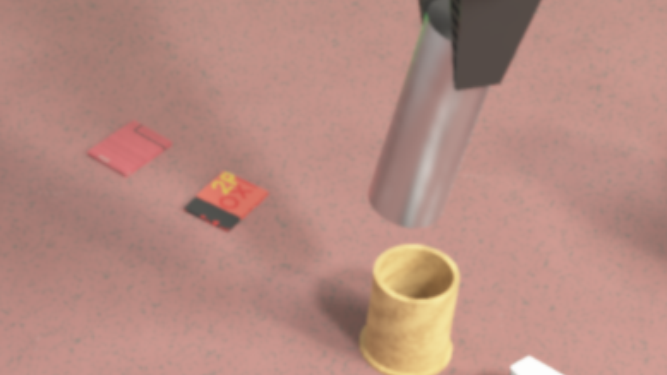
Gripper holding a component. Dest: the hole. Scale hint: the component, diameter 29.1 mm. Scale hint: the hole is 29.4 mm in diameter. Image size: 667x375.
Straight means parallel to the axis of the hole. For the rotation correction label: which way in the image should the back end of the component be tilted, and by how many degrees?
Left, 8.4°

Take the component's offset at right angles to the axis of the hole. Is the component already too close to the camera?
Yes

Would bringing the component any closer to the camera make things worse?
Yes

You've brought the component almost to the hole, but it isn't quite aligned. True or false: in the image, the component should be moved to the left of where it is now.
False
